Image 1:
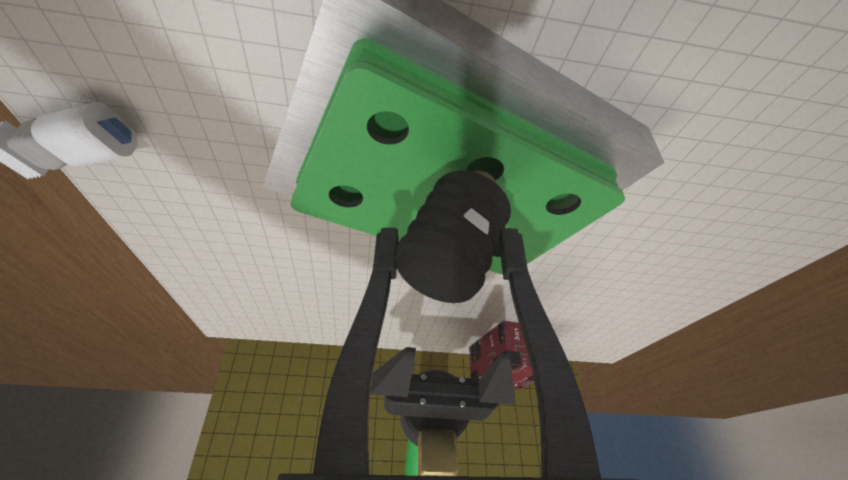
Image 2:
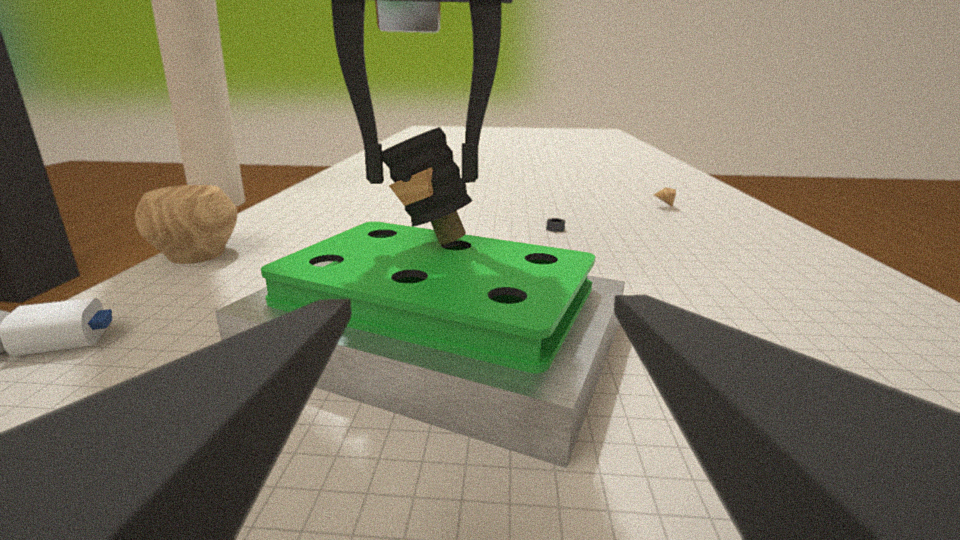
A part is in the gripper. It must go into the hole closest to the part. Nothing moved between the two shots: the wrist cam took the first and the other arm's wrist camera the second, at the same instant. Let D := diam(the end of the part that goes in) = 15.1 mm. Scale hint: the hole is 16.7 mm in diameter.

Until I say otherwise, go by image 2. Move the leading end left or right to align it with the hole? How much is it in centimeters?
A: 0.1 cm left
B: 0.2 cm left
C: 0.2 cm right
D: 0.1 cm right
C

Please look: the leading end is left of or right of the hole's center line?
left
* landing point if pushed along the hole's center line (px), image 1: (480, 176)
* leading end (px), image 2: (453, 238)
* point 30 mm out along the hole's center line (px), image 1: (490, 226)
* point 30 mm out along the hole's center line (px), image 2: (456, 189)
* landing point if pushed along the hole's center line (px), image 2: (453, 247)
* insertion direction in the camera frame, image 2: [-0.01, 0.92, 0.38]

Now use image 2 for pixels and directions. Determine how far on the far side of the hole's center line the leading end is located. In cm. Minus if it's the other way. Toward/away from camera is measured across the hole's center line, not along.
-0.4

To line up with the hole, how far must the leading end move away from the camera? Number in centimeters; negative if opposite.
0.4
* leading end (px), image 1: (480, 184)

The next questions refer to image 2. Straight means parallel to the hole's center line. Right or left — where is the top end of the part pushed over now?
It is pushed over to the left.

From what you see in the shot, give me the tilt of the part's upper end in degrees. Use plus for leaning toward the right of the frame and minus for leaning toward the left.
-22.5°

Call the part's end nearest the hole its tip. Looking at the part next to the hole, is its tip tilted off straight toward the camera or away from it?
Its tip is tilted off toward the camera.

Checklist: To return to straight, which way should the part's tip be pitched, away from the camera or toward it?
The tip should be pitched 7.7° away from the camera.
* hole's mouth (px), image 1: (485, 170)
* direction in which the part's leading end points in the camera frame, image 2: [0.38, 0.89, 0.25]
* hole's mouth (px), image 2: (456, 245)
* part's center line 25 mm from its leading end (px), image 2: (434, 194)

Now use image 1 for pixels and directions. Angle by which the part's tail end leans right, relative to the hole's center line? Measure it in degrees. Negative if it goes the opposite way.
-20.1

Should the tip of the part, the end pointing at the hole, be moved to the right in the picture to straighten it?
No
